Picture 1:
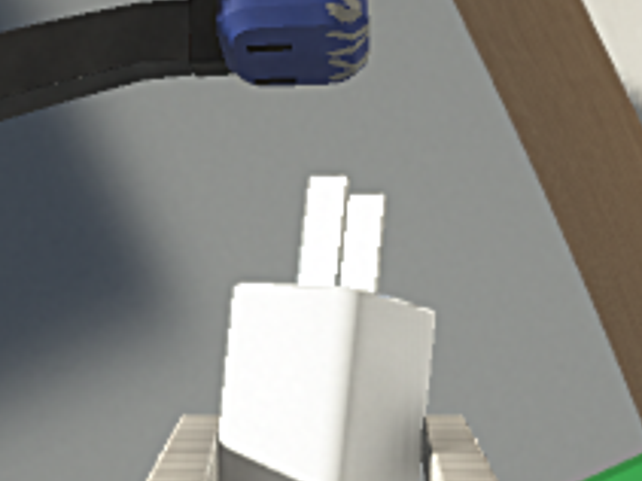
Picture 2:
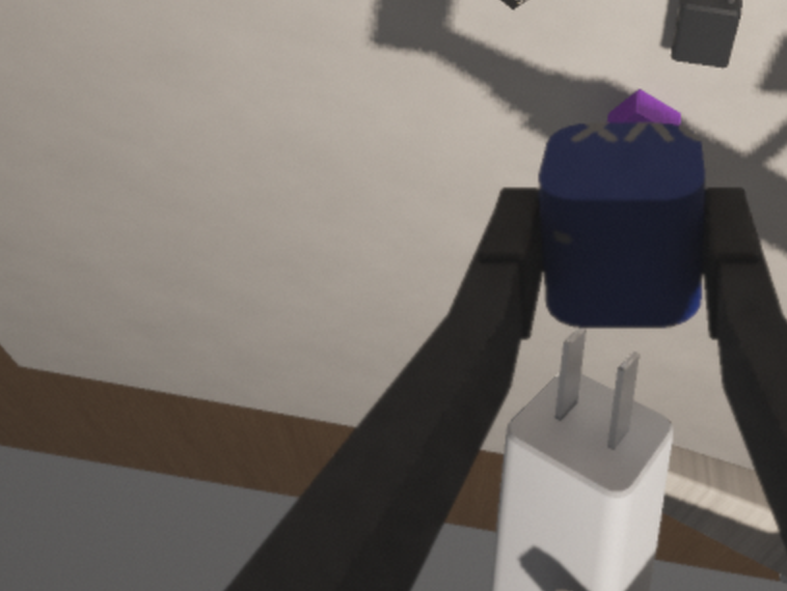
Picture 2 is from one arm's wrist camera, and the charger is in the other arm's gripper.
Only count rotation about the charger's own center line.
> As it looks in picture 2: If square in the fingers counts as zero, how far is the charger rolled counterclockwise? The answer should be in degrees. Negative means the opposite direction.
-31
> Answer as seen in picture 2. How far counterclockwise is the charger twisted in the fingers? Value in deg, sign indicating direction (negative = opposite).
-31
